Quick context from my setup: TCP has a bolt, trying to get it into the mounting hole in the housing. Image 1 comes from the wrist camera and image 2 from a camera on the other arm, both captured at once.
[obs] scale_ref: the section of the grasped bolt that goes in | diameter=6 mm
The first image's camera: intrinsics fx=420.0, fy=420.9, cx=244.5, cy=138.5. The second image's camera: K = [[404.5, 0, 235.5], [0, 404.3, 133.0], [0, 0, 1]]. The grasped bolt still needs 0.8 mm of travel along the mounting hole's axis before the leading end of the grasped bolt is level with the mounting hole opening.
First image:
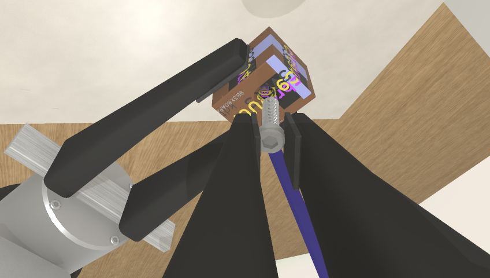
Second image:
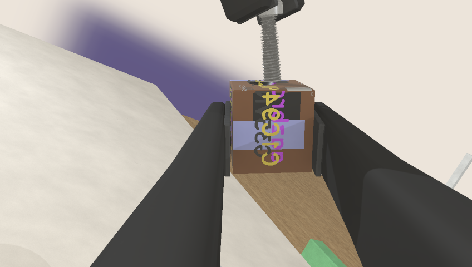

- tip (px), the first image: (270, 103)
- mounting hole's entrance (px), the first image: (266, 95)
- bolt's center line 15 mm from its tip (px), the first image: (270, 126)
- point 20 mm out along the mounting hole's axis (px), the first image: (270, 128)
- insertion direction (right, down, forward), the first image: [-0.02, -0.61, 0.80]
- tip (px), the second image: (272, 80)
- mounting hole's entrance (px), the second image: (262, 83)
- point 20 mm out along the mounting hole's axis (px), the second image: (263, 19)
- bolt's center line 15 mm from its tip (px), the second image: (269, 33)
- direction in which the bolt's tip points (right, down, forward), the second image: [0.09, 0.96, 0.25]
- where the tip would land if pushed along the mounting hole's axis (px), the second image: (272, 83)
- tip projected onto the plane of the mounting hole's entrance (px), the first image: (270, 102)
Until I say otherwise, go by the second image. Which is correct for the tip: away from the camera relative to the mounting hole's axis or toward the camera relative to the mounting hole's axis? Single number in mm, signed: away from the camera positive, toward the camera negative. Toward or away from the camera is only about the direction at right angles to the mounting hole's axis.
-0.3
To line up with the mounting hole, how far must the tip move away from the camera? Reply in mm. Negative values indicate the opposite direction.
0.3
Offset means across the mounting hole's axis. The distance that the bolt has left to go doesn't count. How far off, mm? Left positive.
-3.3 mm
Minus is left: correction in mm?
-3.3 mm
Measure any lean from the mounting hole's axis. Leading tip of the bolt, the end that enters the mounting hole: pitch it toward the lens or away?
Toward the lens
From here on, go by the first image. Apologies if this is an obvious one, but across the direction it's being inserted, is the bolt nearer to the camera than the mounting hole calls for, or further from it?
further
